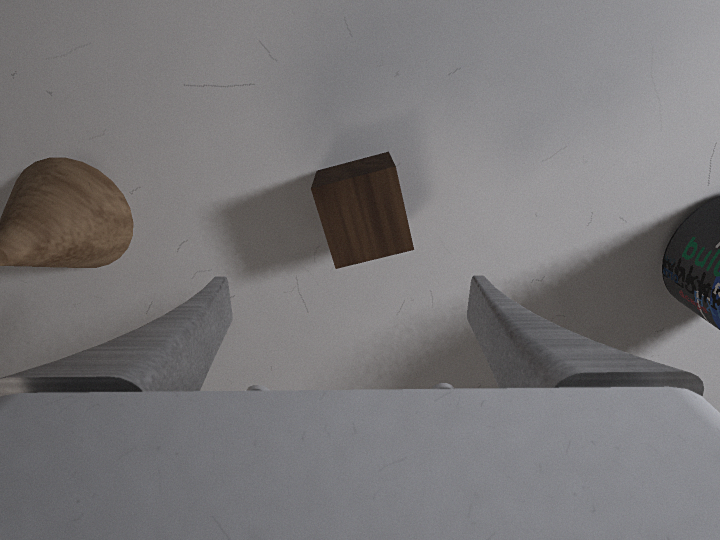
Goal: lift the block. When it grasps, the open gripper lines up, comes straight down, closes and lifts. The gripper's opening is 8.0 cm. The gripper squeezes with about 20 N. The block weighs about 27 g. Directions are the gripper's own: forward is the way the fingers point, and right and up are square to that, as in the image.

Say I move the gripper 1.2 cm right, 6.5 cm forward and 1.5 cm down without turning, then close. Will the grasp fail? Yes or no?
Yes

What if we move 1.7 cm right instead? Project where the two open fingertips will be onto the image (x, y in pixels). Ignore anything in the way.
(281, 298) and (519, 296)

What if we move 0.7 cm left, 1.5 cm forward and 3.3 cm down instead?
(232, 354) and (434, 352)

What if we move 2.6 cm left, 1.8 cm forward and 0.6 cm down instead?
(173, 289) and (387, 288)

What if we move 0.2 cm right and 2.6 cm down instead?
(245, 361) and (467, 359)
